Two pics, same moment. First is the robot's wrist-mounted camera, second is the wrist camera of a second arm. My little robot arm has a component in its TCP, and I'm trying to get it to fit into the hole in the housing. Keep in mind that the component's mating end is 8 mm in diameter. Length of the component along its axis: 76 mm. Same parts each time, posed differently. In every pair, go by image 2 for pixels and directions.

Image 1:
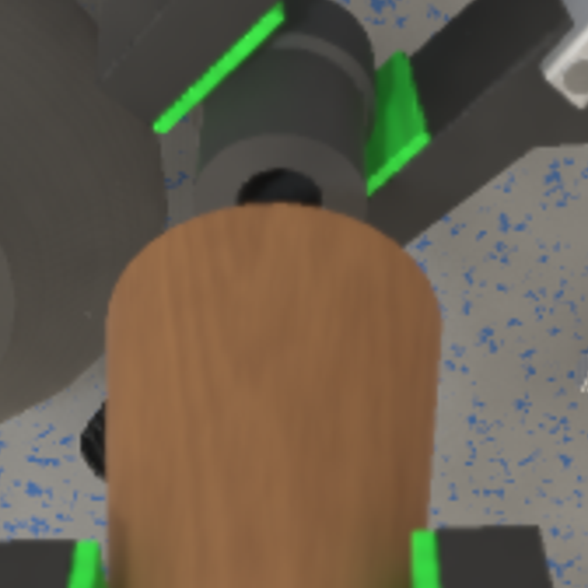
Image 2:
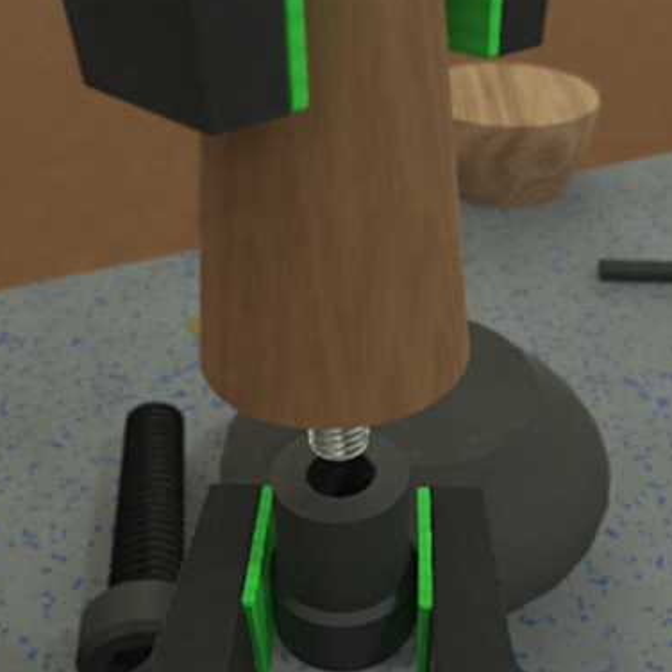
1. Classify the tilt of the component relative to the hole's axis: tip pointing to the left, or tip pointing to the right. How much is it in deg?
0°
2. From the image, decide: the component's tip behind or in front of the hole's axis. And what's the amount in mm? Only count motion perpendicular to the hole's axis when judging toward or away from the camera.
0 mm
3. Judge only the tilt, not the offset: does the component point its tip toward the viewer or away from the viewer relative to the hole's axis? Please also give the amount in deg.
0°
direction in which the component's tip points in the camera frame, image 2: [0.00, 0.87, 0.50]

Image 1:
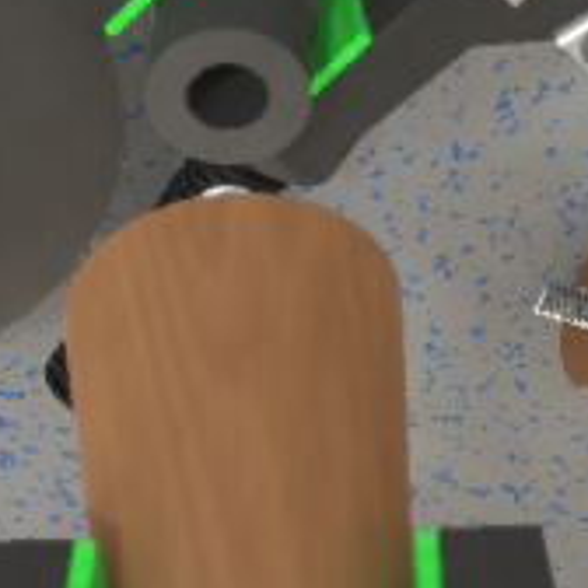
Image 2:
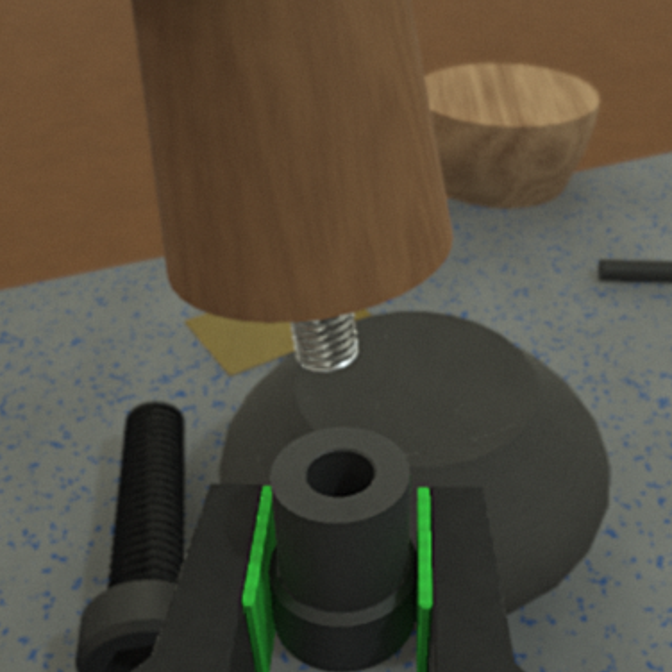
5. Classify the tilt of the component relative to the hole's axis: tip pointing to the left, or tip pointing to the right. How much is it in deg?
right, 5°
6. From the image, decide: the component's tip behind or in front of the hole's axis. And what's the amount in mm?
behind, 1 mm
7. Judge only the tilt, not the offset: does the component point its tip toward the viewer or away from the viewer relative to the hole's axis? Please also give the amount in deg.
away, 1°
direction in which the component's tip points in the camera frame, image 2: [0.09, 0.86, 0.51]

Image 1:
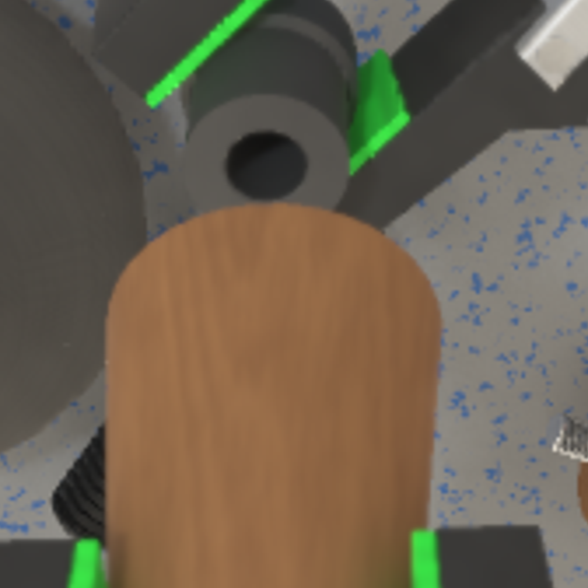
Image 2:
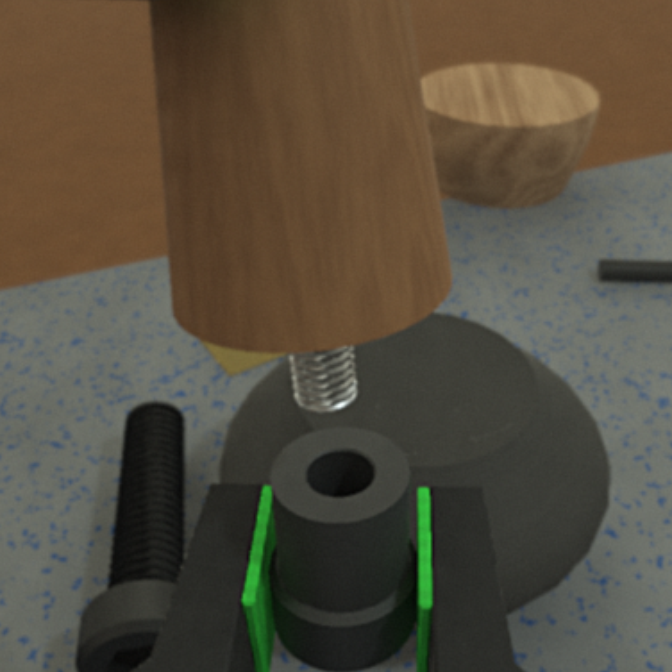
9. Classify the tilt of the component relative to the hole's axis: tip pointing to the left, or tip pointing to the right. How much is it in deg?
right, 4°
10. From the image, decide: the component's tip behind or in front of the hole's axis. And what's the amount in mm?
in front, 1 mm
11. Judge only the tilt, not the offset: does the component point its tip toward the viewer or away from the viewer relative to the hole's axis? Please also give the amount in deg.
toward, 5°
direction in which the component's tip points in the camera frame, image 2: [0.07, 0.90, 0.42]

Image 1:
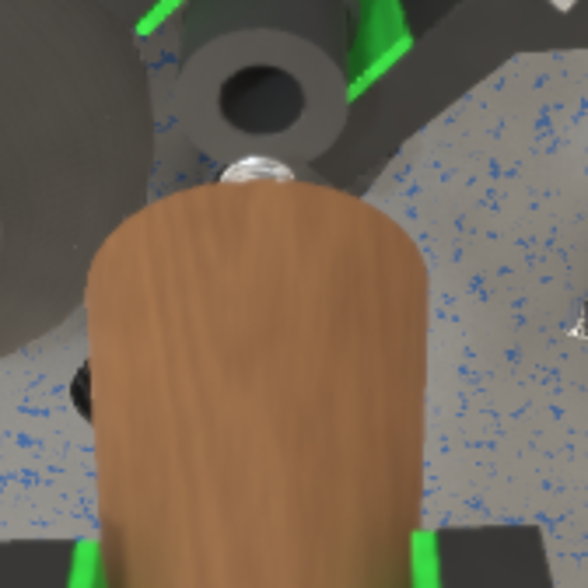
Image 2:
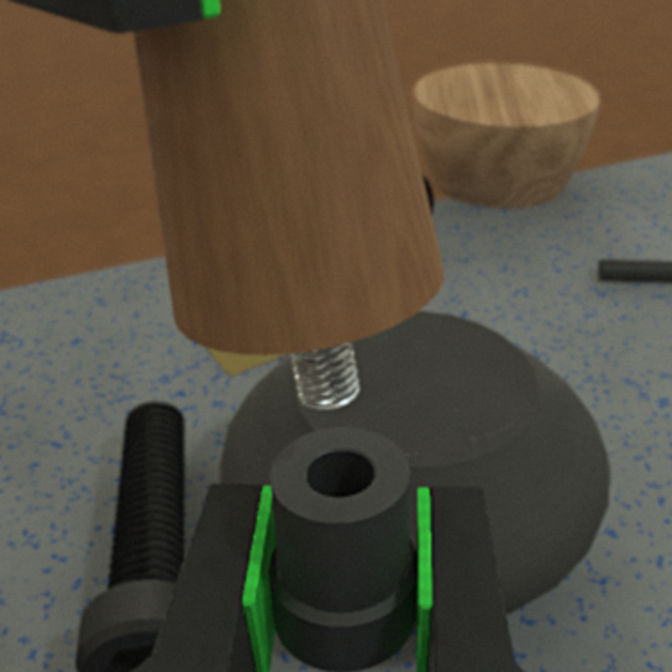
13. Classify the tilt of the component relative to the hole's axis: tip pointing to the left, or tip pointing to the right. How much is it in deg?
right, 7°
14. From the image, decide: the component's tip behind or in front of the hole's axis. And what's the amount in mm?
behind, 1 mm
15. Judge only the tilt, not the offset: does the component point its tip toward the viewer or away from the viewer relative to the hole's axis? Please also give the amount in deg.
toward, 5°
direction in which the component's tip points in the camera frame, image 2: [0.13, 0.90, 0.42]
